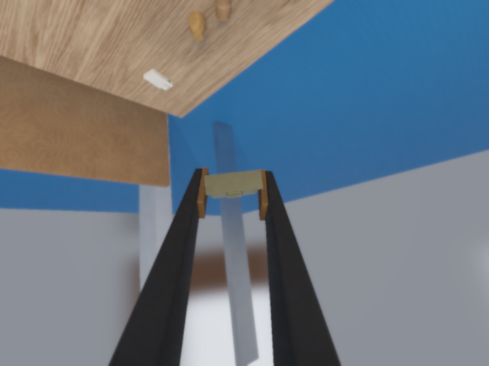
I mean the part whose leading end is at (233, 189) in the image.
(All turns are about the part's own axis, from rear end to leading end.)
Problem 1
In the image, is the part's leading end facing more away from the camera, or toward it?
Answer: Away

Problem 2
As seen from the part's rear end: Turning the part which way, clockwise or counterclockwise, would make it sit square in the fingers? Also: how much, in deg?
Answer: Clockwise, 8°
